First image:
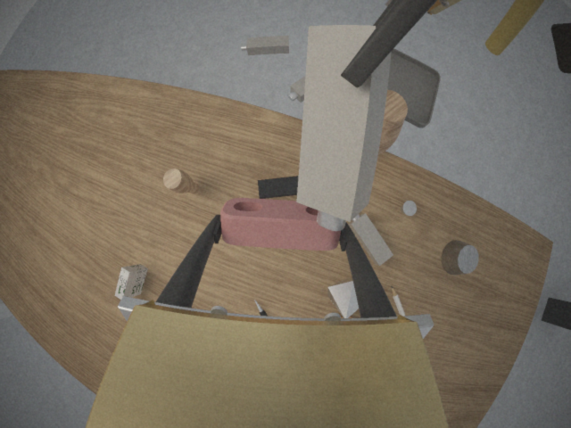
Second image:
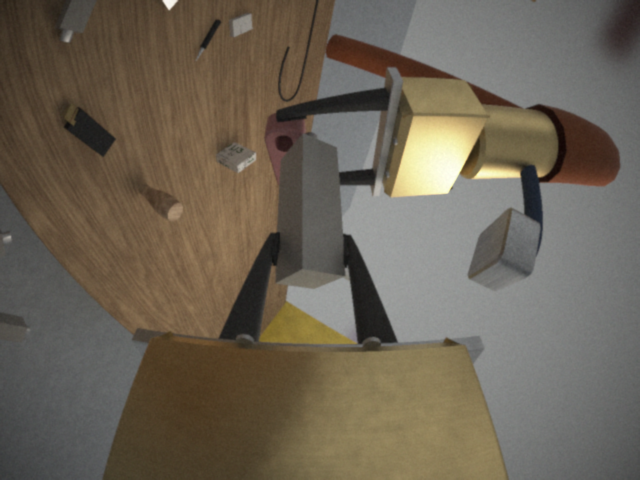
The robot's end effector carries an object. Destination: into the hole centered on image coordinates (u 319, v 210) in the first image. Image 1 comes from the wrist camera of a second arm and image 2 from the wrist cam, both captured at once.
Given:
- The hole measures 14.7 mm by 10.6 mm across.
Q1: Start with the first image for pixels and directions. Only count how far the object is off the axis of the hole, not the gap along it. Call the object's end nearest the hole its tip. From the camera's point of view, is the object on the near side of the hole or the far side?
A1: The near side.
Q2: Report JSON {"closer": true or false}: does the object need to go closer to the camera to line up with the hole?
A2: {"closer": false}
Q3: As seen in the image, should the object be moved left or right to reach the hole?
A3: Left
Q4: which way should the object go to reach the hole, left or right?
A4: left
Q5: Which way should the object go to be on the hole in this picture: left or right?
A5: left
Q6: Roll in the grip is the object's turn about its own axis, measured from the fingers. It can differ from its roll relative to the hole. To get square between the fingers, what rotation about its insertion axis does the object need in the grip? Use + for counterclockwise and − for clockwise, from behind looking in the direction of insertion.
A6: 30.7°
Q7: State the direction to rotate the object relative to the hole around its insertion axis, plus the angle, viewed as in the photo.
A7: counterclockwise, 35.8°
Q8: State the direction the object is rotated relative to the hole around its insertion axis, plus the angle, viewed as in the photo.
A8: clockwise, 35.8°
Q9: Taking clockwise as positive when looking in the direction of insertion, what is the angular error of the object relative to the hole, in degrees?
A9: 35.8°
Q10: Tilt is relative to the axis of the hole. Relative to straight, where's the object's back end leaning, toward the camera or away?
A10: It's leaning toward the camera.
